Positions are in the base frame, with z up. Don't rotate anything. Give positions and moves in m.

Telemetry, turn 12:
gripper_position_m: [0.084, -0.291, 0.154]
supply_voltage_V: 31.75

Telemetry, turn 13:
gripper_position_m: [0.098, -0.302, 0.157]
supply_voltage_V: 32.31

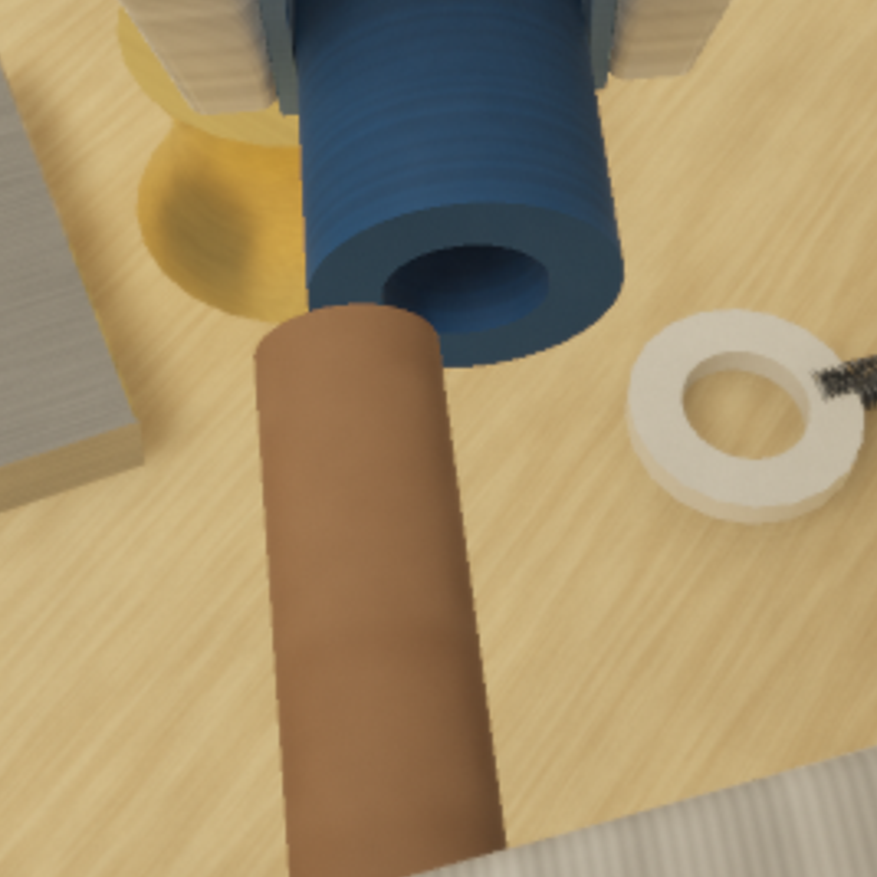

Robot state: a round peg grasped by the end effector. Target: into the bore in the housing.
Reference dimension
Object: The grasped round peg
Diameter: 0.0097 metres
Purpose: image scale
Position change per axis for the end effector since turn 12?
[0.014, -0.011, 0.003]

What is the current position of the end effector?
[0.098, -0.302, 0.157]
